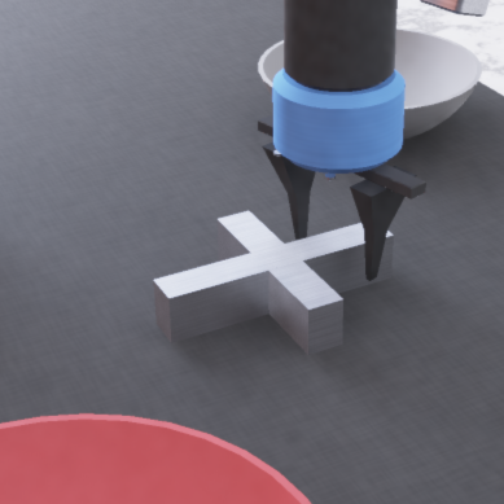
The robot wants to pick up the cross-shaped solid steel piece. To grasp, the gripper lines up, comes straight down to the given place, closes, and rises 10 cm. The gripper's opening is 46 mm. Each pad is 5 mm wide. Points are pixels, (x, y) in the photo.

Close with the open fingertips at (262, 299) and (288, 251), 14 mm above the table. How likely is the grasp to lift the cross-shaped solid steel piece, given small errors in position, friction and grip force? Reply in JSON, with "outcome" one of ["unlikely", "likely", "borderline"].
{"outcome": "likely"}
